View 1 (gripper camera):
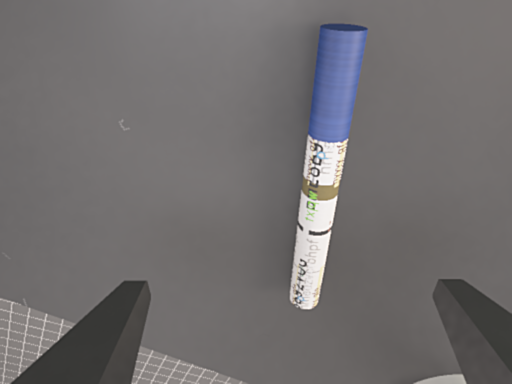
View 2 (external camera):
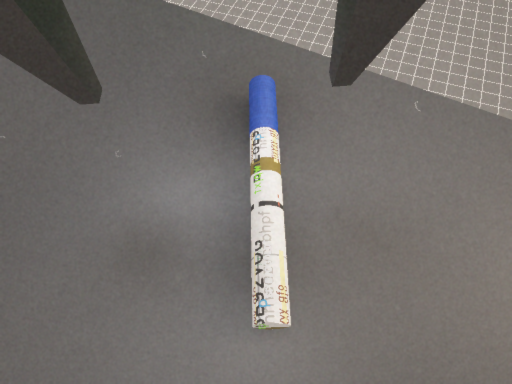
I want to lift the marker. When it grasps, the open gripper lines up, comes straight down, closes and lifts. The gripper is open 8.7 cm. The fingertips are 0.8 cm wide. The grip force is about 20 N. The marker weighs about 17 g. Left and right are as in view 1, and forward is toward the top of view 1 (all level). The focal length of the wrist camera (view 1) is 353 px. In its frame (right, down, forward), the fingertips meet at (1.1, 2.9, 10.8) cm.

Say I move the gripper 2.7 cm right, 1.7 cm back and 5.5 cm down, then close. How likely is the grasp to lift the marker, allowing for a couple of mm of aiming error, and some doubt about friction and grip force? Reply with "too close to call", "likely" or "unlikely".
too close to call

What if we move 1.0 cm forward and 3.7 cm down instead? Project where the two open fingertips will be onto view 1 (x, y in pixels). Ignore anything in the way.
(169, 193) and (401, 192)

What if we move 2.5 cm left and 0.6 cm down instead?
(75, 272) and (348, 271)

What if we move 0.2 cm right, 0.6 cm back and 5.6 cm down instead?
(188, 199) and (384, 198)

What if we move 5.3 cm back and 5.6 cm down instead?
(193, 272) and (361, 271)
